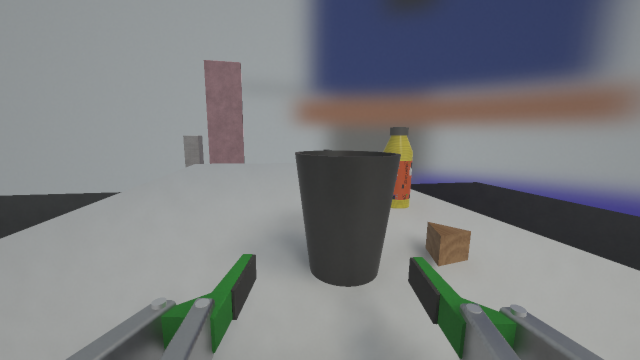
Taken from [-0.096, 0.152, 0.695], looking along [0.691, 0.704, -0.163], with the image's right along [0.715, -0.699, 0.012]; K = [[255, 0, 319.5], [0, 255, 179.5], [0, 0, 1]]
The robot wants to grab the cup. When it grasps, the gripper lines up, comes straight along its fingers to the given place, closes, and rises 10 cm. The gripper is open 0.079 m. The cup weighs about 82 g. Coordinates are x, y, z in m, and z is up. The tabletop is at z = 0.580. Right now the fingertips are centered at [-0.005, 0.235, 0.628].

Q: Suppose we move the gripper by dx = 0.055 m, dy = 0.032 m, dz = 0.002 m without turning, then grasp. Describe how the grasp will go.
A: It slips out as the fingers close.
